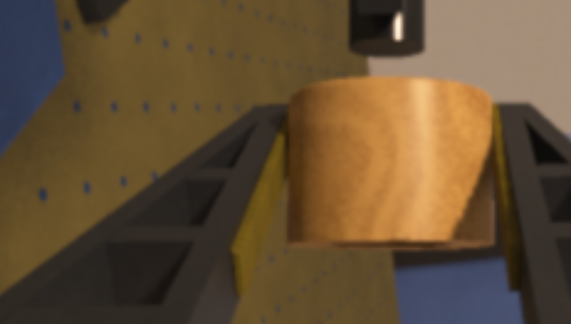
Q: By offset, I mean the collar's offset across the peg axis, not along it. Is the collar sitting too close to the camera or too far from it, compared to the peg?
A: Too far

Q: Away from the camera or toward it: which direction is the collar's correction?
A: Toward the camera.
